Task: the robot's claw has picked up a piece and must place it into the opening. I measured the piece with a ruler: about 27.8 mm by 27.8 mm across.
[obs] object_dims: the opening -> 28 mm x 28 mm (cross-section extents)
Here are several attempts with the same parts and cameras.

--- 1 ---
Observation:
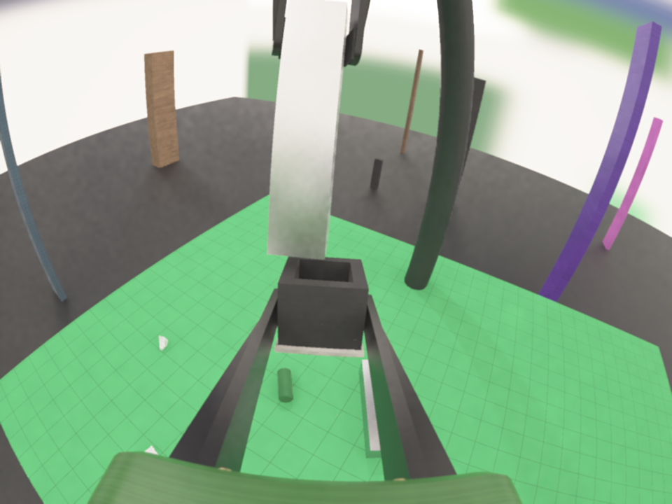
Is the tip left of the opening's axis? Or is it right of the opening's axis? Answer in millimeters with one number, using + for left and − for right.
13.3
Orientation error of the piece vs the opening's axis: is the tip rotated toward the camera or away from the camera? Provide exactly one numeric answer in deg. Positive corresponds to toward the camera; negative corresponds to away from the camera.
2
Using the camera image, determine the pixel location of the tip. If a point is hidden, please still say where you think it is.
(299, 249)
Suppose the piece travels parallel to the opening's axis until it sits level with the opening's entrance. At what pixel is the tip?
(298, 264)
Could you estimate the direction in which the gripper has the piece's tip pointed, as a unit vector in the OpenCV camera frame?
[-0.09, 0.96, 0.28]

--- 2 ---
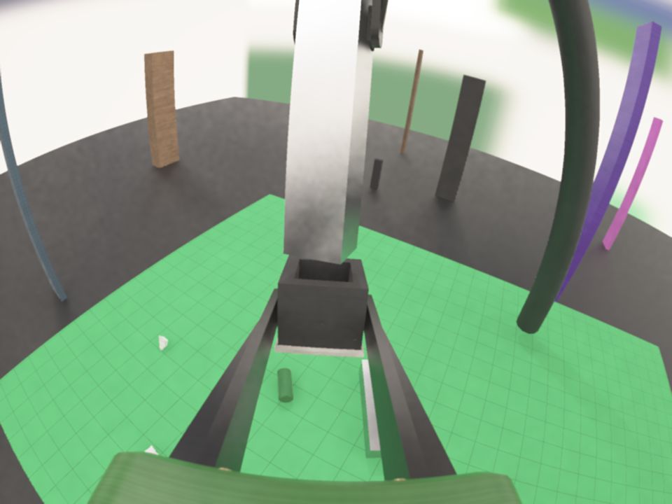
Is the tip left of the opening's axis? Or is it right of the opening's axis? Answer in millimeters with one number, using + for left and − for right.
1.8
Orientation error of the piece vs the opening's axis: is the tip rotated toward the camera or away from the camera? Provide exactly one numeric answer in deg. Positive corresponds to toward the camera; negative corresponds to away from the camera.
0
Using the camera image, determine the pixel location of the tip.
(321, 250)
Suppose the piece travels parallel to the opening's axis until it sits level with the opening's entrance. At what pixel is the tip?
(320, 272)
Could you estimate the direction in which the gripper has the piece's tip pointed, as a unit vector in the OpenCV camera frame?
[-0.07, 0.95, 0.30]

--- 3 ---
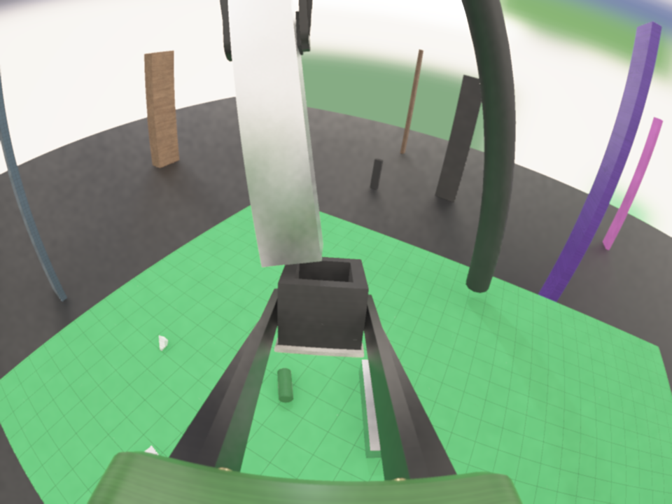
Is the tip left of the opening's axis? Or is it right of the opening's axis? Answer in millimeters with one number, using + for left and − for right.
15.3
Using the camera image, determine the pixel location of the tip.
(294, 254)
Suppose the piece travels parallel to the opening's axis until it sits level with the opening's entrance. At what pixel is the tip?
(294, 269)
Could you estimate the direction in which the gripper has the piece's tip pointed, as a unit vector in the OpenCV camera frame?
[0.11, 0.95, 0.31]

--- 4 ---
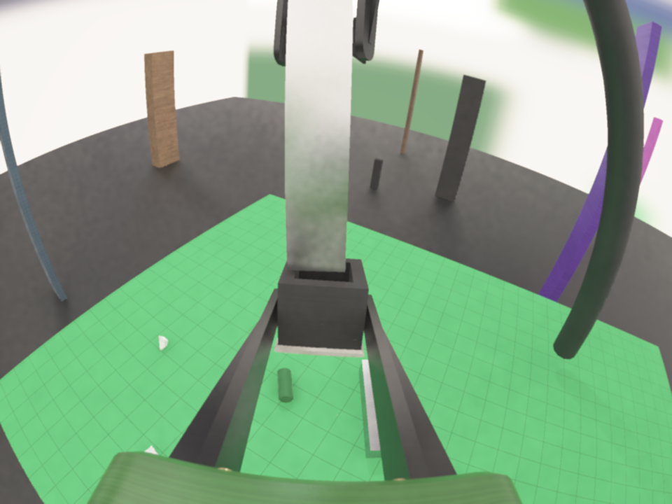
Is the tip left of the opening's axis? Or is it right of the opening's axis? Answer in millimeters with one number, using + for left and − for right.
3.5
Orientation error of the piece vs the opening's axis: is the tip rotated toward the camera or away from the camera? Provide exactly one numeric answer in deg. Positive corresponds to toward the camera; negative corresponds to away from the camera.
-3
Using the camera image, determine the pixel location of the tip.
(318, 259)
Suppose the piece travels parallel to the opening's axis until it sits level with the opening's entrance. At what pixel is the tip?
(317, 266)
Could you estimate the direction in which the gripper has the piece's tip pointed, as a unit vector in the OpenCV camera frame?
[-0.02, 0.93, 0.36]

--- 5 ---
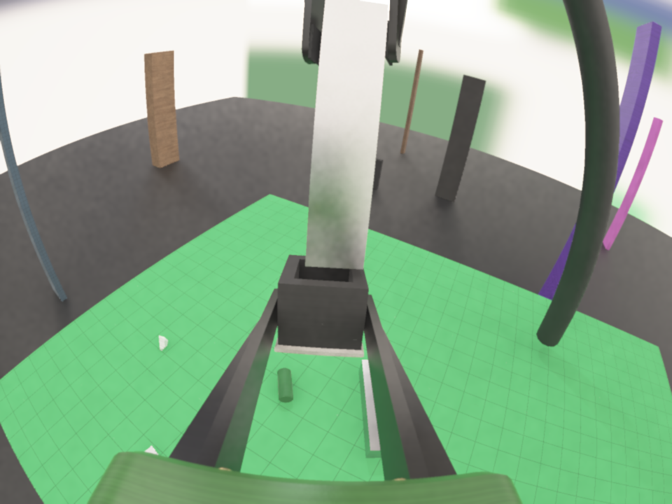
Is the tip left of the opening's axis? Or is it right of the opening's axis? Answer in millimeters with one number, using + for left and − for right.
-4.0
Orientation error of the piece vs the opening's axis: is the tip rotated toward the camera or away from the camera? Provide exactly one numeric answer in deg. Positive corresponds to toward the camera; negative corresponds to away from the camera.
-2
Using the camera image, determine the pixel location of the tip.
(333, 257)
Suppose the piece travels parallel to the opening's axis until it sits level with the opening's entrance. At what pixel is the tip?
(332, 267)
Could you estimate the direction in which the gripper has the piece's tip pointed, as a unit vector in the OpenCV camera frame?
[-0.08, 0.94, 0.34]

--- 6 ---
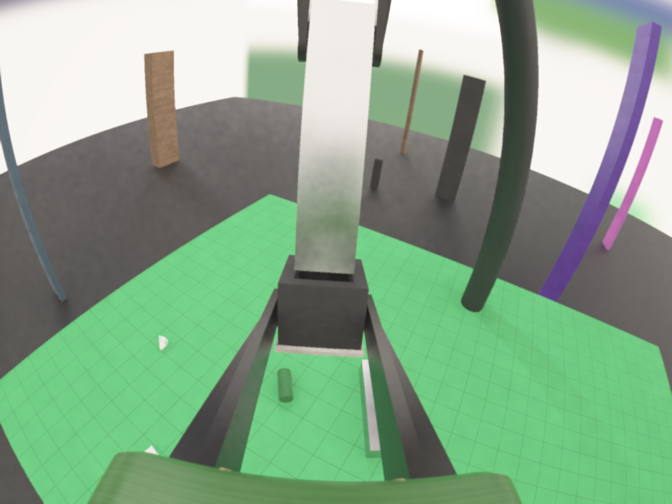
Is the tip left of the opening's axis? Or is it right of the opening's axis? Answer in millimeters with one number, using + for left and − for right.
0.0
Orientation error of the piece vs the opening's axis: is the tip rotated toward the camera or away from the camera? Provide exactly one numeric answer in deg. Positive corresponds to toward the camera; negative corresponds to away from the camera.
0
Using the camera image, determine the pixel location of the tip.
(324, 262)
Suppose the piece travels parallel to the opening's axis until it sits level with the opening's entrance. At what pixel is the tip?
(324, 269)
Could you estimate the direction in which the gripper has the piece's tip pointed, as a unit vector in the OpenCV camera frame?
[-0.07, 0.95, 0.30]

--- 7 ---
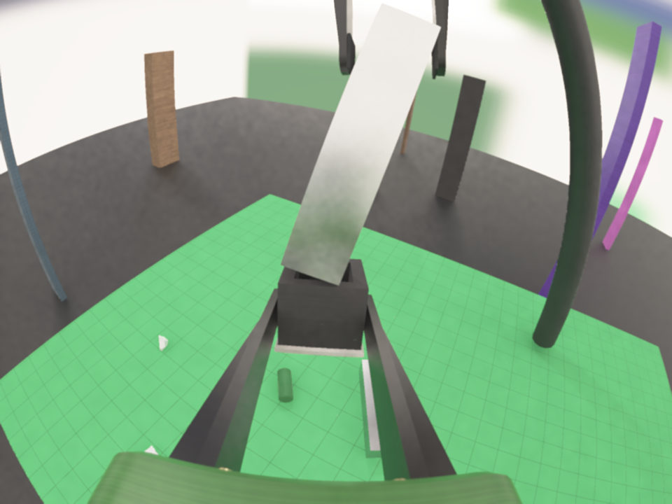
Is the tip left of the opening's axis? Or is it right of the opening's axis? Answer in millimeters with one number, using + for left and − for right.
6.5
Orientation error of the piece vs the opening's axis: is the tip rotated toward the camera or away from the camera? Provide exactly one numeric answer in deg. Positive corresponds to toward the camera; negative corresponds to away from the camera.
1
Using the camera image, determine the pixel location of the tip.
(311, 265)
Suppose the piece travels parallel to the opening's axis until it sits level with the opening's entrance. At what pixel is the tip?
(311, 273)
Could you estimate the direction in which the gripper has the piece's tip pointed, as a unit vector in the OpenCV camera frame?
[-0.35, 0.90, 0.26]

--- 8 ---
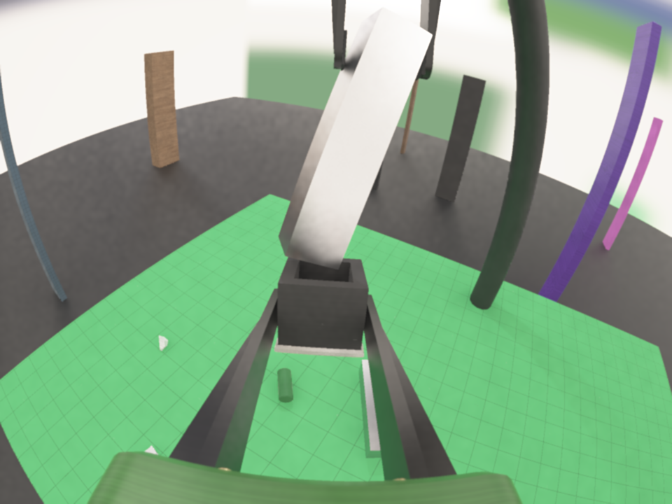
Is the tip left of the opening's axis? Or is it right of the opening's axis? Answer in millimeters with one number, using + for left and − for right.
9.6
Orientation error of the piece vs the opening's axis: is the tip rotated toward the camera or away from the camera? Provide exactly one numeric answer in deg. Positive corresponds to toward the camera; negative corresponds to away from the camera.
0
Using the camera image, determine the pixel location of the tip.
(306, 252)
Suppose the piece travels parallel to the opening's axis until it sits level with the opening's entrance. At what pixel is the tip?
(306, 265)
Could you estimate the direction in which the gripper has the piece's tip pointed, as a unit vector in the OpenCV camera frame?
[-0.36, 0.89, 0.27]
